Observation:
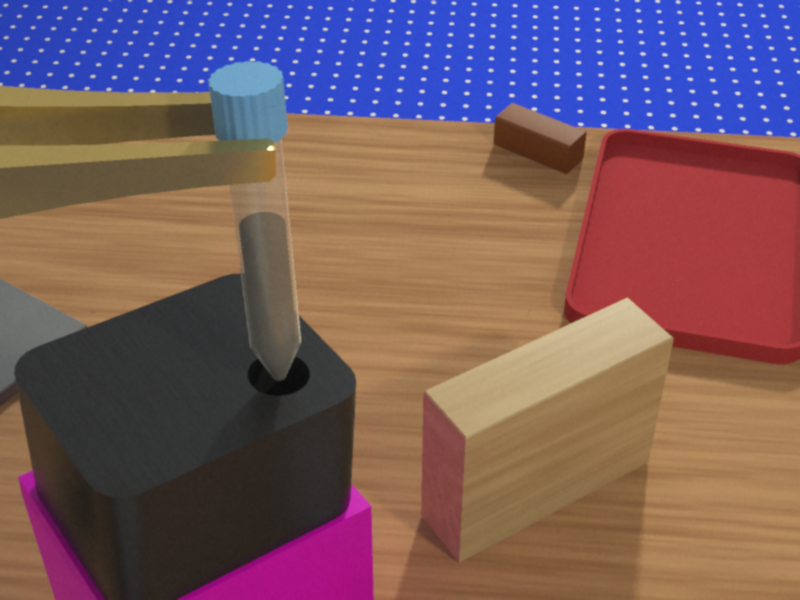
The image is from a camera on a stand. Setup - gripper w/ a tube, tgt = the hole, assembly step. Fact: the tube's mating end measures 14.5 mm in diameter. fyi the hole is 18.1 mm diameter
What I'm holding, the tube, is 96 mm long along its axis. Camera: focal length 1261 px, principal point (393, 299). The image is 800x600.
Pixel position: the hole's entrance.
(278, 374)

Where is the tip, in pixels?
(279, 376)

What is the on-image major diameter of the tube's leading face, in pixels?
13 px

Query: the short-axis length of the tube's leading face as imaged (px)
8 px

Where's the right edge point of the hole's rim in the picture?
(309, 373)

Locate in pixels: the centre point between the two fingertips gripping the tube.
(269, 134)

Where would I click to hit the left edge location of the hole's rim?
(247, 374)

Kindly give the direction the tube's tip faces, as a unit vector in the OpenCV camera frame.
[0.03, 0.79, 0.61]

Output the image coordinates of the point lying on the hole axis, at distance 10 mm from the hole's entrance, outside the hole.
(278, 348)

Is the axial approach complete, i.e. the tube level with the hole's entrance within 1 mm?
Yes

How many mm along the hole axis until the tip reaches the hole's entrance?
0.3 mm

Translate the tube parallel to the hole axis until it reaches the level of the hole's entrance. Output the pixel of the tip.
(279, 377)

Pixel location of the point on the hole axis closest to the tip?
(278, 373)

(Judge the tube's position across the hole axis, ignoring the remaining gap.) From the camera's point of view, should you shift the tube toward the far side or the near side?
The far side

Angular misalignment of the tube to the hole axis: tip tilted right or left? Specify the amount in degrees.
Right, 5 deg

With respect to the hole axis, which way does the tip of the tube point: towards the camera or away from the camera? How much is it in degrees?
Towards, 3 deg

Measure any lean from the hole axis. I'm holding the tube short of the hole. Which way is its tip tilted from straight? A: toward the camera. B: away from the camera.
A
